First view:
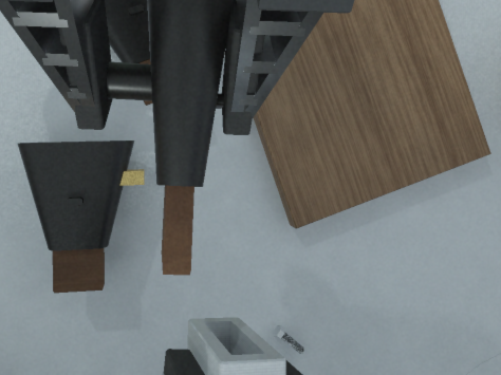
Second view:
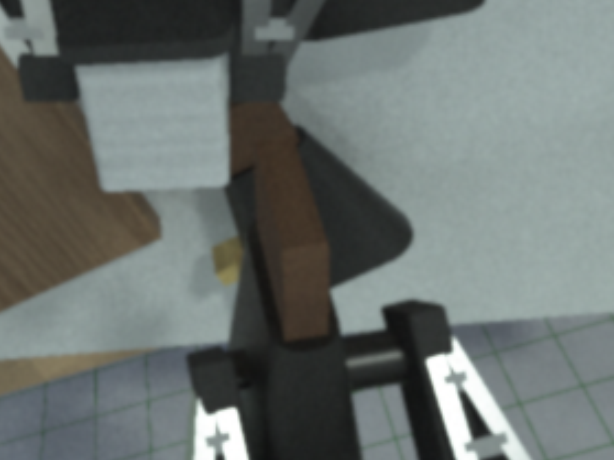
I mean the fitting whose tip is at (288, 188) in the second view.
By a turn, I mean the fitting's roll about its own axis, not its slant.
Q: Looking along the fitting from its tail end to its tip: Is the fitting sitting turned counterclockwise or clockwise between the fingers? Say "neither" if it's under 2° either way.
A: Counterclockwise

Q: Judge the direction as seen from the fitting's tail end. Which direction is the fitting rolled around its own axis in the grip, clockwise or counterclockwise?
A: Counterclockwise

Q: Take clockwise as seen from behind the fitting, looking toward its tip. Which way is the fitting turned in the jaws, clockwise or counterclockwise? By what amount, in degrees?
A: 5° counterclockwise
